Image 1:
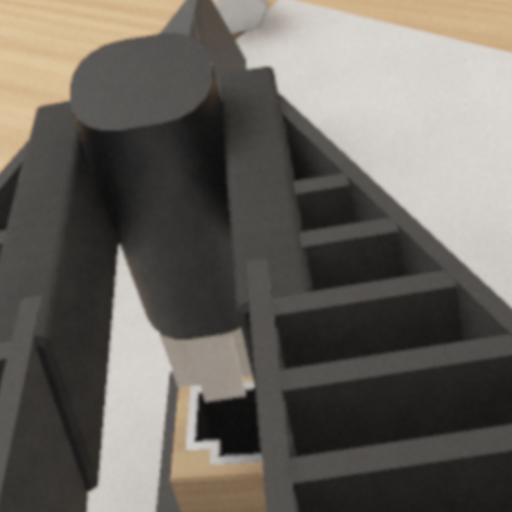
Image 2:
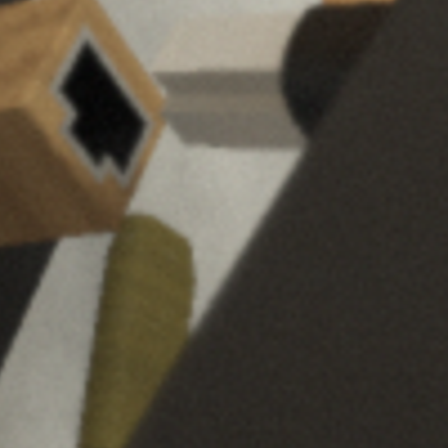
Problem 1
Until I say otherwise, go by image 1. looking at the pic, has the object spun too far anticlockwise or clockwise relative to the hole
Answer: anticlockwise
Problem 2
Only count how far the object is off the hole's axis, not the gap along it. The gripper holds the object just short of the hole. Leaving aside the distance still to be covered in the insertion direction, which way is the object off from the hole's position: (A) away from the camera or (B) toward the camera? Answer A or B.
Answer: A
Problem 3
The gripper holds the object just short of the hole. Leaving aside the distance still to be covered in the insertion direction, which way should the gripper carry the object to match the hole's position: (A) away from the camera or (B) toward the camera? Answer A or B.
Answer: B
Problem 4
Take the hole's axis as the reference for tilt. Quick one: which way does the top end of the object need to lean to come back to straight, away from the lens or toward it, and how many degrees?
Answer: Away from the lens, 9.0°
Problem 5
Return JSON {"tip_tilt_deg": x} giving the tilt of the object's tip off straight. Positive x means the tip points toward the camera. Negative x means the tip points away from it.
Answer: {"tip_tilt_deg": -9.0}
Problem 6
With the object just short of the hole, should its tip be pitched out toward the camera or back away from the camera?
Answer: Out toward the camera
